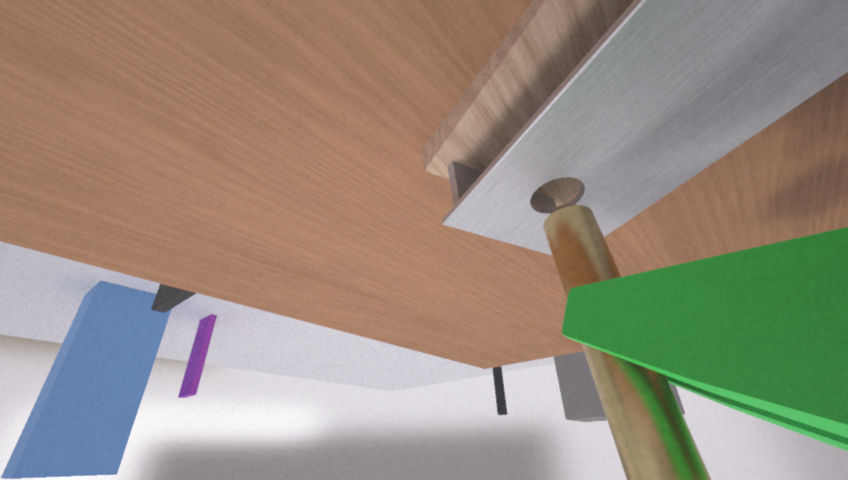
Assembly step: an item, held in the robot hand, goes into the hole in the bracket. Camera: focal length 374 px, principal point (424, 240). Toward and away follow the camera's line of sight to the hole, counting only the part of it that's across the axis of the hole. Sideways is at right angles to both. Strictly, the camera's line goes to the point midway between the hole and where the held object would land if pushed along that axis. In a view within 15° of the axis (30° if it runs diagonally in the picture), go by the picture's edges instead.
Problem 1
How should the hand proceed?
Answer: It's lined up and straight, so slide it straight in.
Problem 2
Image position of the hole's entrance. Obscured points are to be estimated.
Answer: (557, 196)
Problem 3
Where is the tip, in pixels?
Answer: (565, 215)
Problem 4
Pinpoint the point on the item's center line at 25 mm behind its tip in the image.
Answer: (600, 305)
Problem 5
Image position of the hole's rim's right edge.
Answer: (584, 186)
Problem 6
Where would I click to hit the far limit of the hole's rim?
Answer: (562, 210)
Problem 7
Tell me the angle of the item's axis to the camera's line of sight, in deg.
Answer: 56
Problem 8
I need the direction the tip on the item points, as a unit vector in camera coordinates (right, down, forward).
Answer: [-0.08, -0.81, 0.58]
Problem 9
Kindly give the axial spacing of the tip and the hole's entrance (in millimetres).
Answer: 6.4
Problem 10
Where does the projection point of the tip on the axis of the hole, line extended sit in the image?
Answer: (564, 215)
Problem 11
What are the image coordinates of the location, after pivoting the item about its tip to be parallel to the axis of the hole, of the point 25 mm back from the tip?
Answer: (600, 305)
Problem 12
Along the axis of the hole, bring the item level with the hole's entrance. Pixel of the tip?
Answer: (558, 196)
